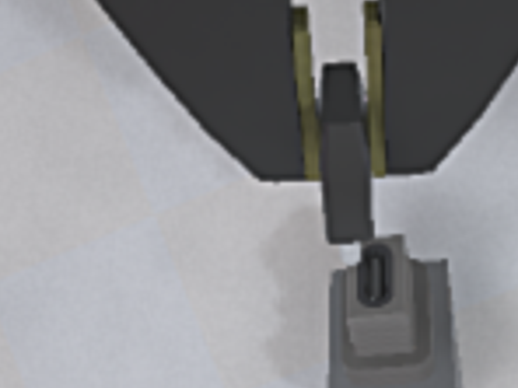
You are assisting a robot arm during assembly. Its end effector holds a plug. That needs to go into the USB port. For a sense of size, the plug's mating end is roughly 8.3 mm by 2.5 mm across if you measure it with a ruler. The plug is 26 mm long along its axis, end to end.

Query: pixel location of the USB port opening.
[375, 275]

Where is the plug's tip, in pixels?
[349, 238]

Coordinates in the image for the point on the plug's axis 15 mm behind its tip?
[344, 158]

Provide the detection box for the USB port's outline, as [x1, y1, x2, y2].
[364, 249, 386, 301]

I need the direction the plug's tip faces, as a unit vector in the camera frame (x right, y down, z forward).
[0.09, 0.67, 0.74]

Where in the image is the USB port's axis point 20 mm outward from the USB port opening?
[347, 170]

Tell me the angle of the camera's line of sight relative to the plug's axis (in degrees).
37.1

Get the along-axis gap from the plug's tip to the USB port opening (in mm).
10.4

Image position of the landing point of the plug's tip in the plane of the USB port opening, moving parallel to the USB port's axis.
[364, 290]

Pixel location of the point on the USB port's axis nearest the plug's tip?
[361, 223]

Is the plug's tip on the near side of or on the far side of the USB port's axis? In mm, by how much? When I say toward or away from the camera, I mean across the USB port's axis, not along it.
2.0 mm to the near side

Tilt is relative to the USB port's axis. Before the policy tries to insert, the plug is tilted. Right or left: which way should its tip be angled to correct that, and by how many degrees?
Right, 7.2 degrees

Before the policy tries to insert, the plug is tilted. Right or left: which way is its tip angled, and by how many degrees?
Left, 7.2 degrees

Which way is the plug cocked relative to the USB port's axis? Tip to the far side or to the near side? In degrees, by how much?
4.7° to the far side

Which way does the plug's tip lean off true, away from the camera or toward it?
Away
